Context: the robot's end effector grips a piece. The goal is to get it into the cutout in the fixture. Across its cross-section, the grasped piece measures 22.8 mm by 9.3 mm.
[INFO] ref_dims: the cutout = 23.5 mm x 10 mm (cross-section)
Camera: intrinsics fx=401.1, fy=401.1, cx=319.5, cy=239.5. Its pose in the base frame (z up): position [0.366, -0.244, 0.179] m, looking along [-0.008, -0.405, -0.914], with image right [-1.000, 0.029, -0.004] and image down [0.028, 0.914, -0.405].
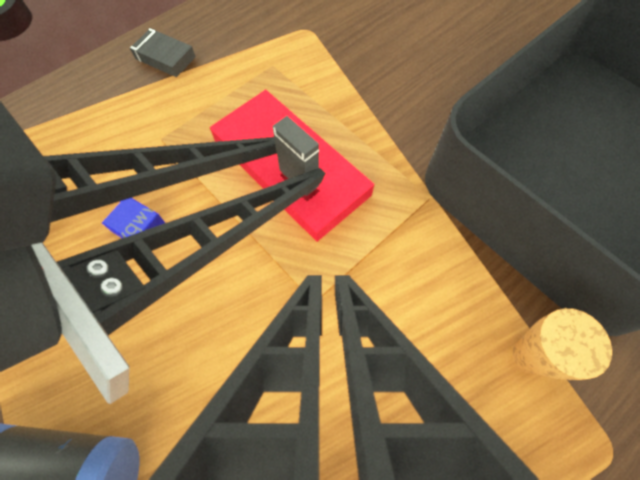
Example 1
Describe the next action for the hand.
It's lined up and straight, so slide it straight in.
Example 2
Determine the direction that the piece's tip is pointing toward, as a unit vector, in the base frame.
[0.00, 0.00, -1.00]
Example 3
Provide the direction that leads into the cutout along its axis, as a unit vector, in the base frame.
[0.00, 0.00, -1.00]
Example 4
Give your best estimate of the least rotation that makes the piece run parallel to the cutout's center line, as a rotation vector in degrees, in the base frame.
[0, 0, 0]
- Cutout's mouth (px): (299, 182)
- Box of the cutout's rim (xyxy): [279, 165, 320, 201]
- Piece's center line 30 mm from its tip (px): (296, 144)
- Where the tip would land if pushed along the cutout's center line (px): (299, 182)
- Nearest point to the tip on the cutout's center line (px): (299, 178)
